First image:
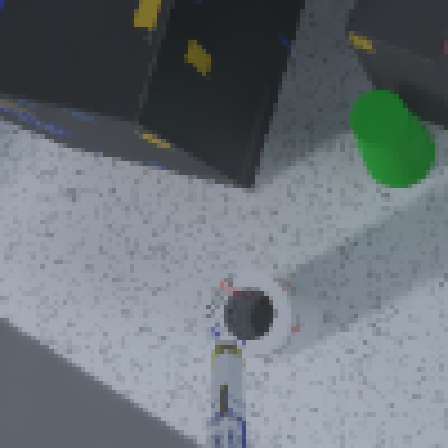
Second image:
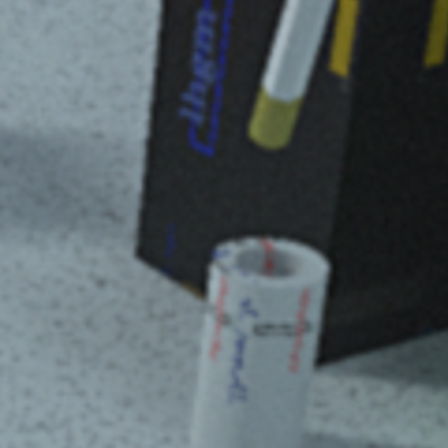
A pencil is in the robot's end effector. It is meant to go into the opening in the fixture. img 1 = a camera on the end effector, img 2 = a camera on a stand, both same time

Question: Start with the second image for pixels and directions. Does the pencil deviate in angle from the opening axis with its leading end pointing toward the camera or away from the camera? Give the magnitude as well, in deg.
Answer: Away, 18°
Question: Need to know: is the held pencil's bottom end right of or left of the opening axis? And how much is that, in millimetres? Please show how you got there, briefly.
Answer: Leading end at [268, 138], opening at [270, 262]
Gap along the axis ≈ 28.6 mm
Pushed straight in, it lands at [248, 282]
Its miss has a component of 18.5 px left
Scale that way ≈ 5.4 px/mm
Offset = 18.5 / 5.4 = 3.4 mm
Answer: Left, 3.4 mm
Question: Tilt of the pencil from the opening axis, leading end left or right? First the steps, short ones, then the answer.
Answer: Leading end at [268, 138]
20 mm back along its center line: [294, 49]
If it were straight, that would be at [282, 30]
The difference has a component of 14.9 px right
At about 5.83 px/mm, that's 14.9 / 5.83 = 2.6 mm
Its tail end leans asin(2.6 / 20) = 7° that way, so its leading end points left
Answer: Left
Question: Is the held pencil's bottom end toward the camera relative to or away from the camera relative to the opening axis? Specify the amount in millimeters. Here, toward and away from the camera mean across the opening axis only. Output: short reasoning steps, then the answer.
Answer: The second image: leading end at [268, 138], opening at [270, 262]
The first image: leading end at [226, 356], opening at [248, 314]
Let g be the gap along the axis, d the offset away from the second image's camera, and s the offset to the right in the second image
s ≈ -3.4 mm
In the second image it looks 21.9 mm out along the axis: 0.91 g + 0.41 d = 21.9
In the first image it looks 10.0 mm across the axis (down is positive): -0.77 d - 0.64 s = 10.0
Solving: g = 28.6 mm, d = -10.2 mm
Answer: Toward, 10.2 mm
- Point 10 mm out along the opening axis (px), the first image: [238, 313]
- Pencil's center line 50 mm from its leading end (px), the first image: [227, 412]
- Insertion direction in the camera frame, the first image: [0.27, -0.05, 0.96]
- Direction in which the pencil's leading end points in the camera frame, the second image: [-0.10, 0.63, 0.77]
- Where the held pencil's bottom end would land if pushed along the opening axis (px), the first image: [257, 356]
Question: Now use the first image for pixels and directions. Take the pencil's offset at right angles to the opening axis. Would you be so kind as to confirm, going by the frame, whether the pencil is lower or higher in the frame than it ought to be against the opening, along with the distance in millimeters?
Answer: Lower, 10.4 mm
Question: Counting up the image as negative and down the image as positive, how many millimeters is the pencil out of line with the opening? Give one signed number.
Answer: +10.4 mm
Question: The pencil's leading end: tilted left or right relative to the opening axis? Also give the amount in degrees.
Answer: Left, 15°
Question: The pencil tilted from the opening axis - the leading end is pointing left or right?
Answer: Left
